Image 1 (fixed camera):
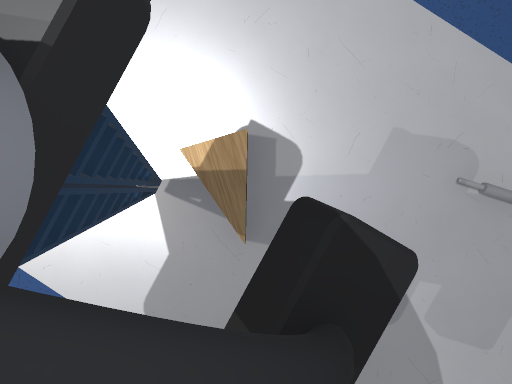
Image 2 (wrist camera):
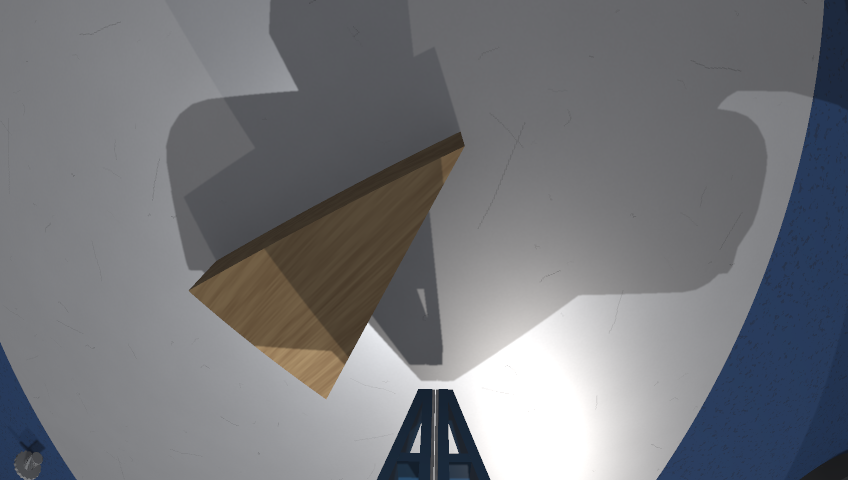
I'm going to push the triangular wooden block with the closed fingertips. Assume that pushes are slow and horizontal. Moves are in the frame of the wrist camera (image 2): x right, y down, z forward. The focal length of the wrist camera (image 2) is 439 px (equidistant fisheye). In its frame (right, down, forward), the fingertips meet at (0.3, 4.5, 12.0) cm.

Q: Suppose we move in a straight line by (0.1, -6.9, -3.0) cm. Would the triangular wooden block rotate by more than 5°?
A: Yes.

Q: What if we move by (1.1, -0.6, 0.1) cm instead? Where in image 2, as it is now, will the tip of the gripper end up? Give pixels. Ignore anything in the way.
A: (474, 377)

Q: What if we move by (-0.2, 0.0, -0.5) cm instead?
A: (429, 404)
